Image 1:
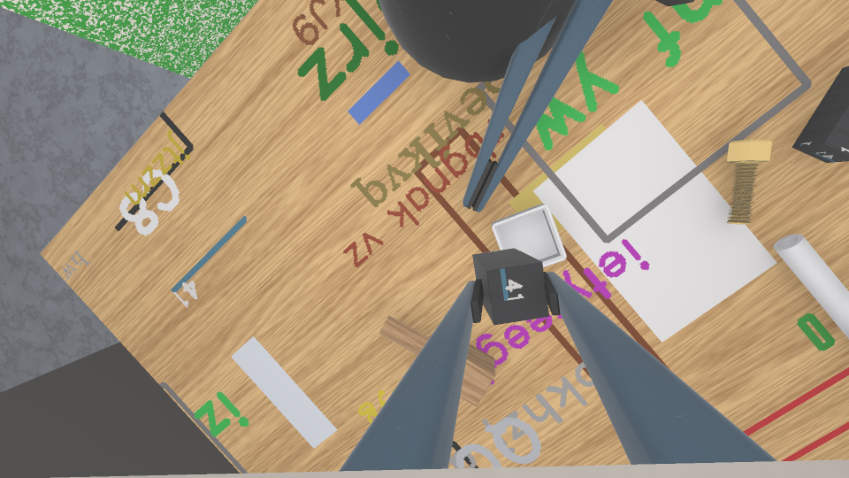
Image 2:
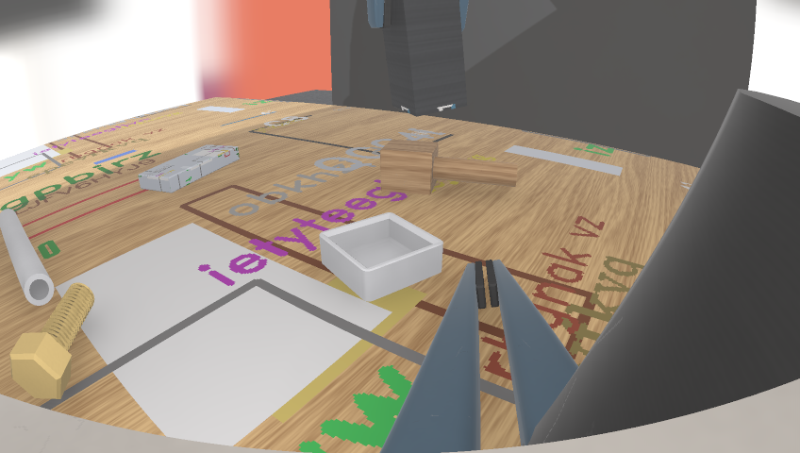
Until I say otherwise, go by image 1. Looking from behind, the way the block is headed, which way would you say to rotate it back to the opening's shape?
Counterclockwise.

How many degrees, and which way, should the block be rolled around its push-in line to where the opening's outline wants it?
13° counterclockwise.

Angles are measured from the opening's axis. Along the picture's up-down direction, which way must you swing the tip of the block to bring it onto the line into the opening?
Upward

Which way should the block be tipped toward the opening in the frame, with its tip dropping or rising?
rising

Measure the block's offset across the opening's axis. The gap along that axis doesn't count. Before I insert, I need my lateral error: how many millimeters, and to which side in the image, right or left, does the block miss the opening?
18.2 mm, left

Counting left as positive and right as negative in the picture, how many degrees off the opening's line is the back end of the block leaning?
-8°

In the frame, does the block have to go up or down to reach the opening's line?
It has to go up in the frame.

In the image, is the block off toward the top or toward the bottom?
Bottom

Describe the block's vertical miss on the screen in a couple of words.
Too far down
